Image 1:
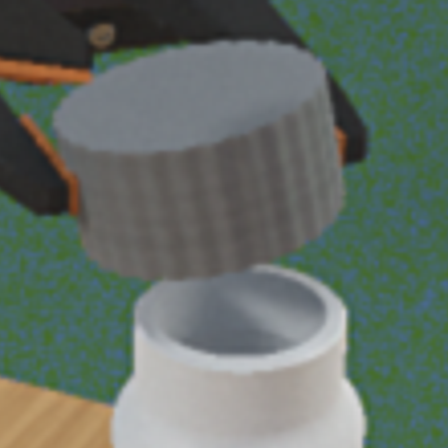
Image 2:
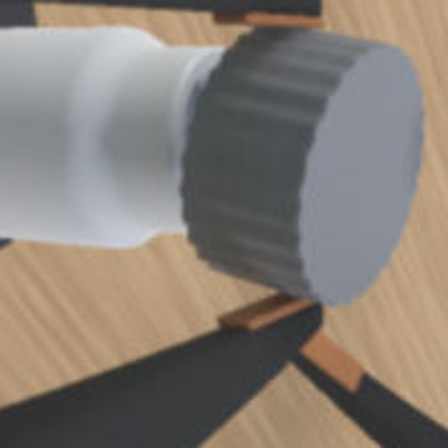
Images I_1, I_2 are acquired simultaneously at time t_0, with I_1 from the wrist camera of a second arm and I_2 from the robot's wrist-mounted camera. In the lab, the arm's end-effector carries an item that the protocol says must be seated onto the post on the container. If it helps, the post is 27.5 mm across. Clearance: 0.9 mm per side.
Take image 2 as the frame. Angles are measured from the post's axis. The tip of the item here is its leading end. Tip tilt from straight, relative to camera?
3° away from the camera.

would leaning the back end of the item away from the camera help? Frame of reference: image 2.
yes

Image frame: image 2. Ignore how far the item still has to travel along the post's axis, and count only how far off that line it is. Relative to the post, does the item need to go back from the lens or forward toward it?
Back from the lens, 9 mm.

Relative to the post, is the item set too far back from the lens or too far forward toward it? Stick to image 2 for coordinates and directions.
Too far forward toward the lens, 9 mm.

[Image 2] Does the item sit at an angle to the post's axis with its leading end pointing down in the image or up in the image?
up

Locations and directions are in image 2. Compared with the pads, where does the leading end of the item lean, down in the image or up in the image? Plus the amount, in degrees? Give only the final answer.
10° up
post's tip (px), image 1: [240, 310]
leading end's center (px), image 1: [213, 213]
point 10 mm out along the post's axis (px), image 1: [241, 241]
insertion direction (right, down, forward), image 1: [-0.02, 0.91, 0.41]
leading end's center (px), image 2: [254, 149]
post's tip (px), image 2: [220, 141]
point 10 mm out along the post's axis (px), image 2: [282, 143]
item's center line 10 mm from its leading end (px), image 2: [318, 165]
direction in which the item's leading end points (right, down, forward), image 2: [-0.92, -0.17, 0.35]
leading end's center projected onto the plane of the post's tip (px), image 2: [190, 147]
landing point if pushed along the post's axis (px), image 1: [212, 281]

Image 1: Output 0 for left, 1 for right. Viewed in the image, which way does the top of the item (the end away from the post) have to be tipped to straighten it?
1

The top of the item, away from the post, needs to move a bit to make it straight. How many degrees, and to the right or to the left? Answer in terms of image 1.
11° to the right
